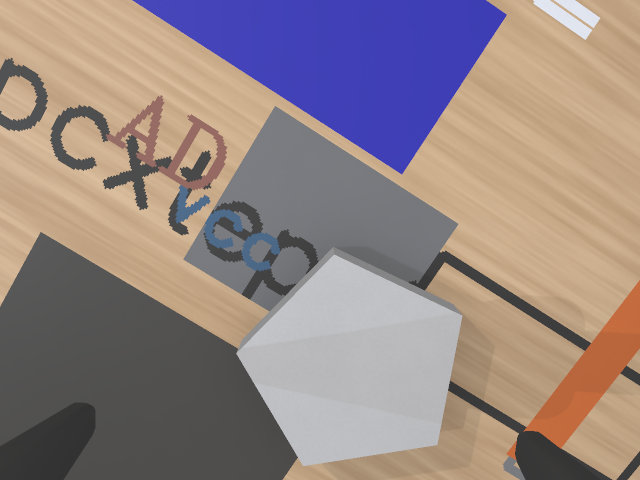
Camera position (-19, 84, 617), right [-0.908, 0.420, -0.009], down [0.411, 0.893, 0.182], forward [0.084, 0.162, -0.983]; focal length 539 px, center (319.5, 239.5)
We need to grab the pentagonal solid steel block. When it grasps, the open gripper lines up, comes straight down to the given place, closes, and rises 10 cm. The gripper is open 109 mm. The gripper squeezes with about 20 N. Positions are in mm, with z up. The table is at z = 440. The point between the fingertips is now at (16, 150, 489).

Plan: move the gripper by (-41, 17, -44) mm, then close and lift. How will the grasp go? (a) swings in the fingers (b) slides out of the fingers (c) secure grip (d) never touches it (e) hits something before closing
e

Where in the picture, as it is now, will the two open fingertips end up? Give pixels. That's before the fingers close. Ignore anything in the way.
(281, 348) and (604, 369)

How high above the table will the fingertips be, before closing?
5 mm
